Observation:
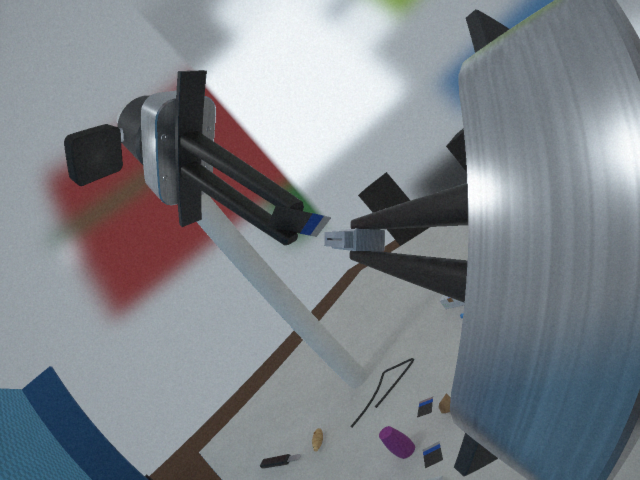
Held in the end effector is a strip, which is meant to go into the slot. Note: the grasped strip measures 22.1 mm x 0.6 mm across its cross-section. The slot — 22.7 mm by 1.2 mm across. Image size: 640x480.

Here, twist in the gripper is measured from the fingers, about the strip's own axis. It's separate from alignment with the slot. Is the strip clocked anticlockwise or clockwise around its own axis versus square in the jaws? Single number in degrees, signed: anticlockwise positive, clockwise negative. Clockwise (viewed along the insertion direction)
-26

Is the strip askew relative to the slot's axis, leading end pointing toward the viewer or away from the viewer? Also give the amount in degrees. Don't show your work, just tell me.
2 deg toward

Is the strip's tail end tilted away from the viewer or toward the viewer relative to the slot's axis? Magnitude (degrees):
2 deg away

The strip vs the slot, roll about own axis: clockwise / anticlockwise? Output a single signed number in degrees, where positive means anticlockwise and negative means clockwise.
+26

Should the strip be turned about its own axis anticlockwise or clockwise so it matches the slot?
Clockwise

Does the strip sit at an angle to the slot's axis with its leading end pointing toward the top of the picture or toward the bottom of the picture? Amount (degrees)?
9 deg down

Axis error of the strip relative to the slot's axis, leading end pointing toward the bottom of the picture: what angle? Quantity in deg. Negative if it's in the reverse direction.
+9
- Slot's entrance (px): (333, 239)
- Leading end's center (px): (323, 227)
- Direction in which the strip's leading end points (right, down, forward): [0.94, 0.18, 0.29]
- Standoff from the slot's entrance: 7 mm
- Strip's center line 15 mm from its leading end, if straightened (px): (296, 226)
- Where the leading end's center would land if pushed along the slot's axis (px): (336, 228)
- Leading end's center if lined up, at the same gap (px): (321, 239)
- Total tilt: 9 deg
